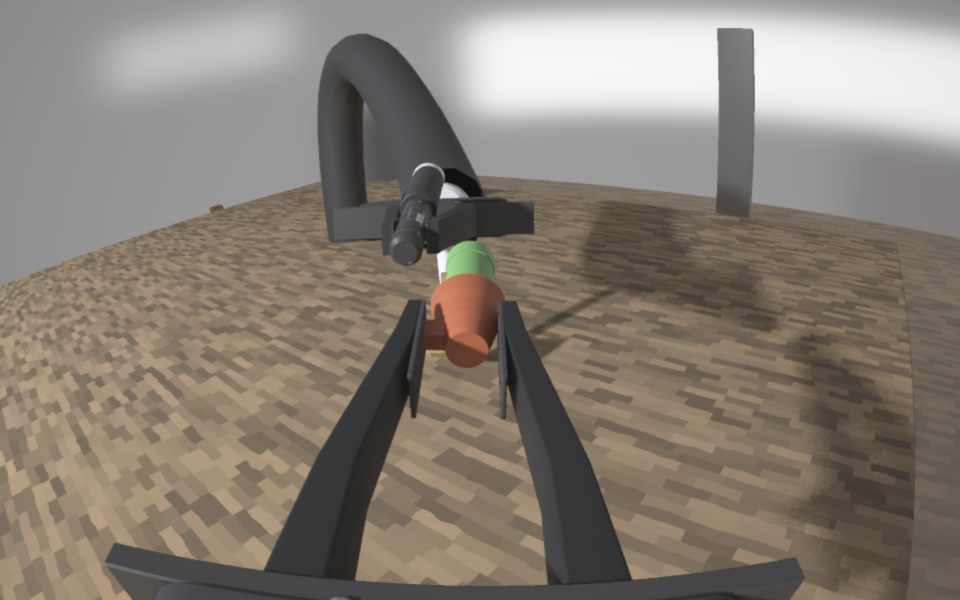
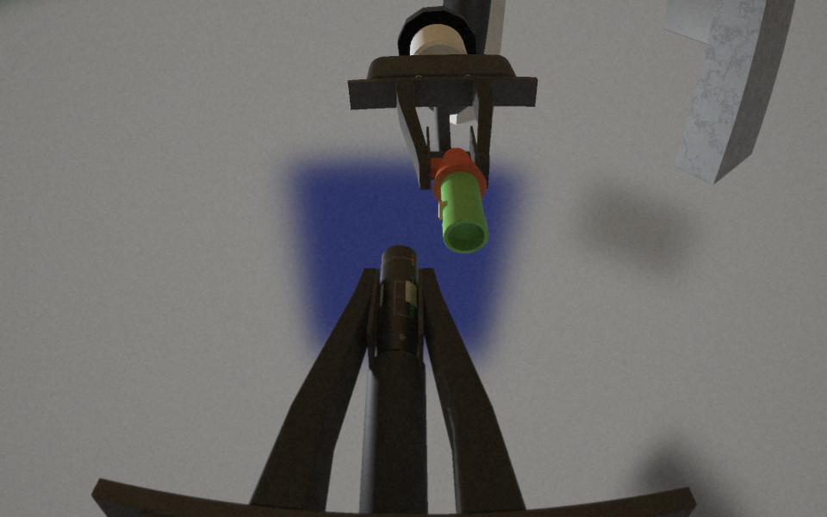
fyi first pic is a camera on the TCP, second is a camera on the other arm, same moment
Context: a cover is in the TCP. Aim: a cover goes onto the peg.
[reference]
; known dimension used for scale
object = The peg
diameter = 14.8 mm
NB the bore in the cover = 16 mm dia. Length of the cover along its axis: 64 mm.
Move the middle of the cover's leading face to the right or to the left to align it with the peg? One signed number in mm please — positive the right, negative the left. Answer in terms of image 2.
-28
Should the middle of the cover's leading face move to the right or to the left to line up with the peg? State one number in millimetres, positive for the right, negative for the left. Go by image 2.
-28
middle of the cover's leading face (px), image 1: [470, 262]
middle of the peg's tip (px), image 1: [405, 252]
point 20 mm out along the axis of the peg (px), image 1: [398, 272]
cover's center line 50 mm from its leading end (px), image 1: [467, 326]
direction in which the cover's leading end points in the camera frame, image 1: [0.00, -0.48, 0.88]
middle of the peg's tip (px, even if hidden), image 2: [399, 254]
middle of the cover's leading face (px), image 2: [466, 237]
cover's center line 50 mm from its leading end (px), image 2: [457, 173]
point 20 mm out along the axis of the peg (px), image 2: [400, 224]
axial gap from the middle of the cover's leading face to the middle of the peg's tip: 10 mm
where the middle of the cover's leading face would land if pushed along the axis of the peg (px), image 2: [468, 253]
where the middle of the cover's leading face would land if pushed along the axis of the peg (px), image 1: [470, 252]
